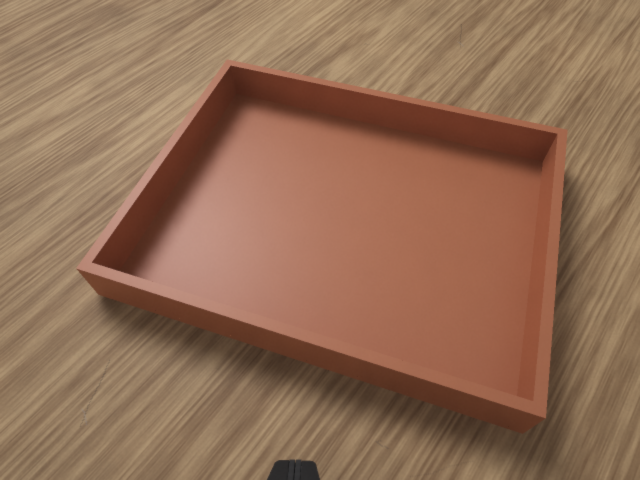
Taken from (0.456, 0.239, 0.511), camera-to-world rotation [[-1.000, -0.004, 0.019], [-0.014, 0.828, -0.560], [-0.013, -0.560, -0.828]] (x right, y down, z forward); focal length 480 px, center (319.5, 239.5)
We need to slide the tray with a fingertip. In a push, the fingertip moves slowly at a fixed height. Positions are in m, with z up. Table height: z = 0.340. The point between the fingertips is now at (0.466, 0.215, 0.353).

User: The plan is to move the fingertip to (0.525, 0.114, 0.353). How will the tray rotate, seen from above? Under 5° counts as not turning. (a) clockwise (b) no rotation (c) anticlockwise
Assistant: a
